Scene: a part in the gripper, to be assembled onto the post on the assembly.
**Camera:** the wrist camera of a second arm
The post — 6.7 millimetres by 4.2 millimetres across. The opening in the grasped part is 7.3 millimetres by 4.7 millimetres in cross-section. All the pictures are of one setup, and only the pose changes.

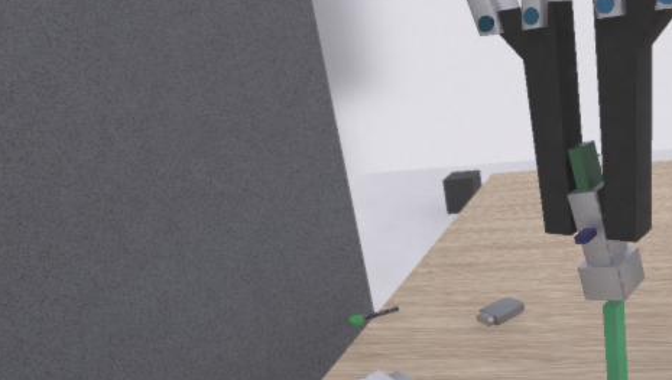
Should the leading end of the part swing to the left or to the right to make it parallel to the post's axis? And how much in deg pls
left, 9.3°
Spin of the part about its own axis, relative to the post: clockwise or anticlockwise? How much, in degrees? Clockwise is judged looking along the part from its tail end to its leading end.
0.0°
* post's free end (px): (613, 302)
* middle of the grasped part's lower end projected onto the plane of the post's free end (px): (616, 301)

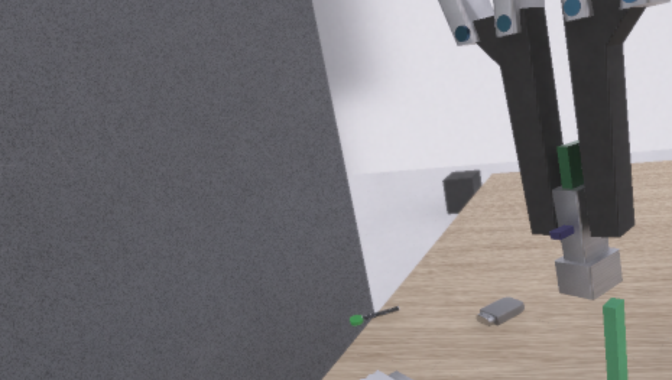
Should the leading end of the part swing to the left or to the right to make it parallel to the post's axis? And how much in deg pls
left, 3.2°
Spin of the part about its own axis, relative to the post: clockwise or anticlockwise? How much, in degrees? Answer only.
clockwise, 10.3°
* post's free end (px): (613, 302)
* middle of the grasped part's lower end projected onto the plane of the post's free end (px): (591, 298)

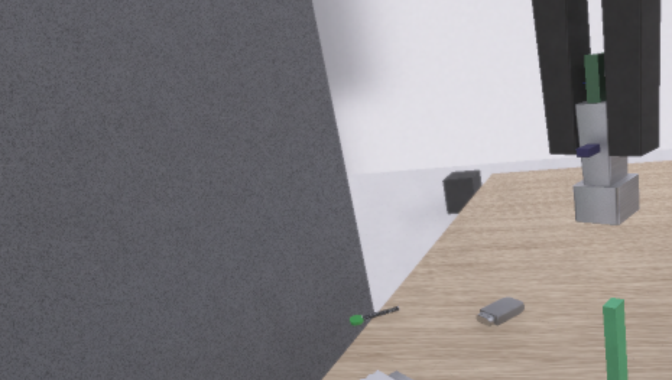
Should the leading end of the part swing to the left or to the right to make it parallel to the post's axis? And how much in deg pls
left, 0.1°
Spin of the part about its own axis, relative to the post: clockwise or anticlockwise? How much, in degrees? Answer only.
0.0°
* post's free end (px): (613, 302)
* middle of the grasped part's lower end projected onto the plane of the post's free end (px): (613, 303)
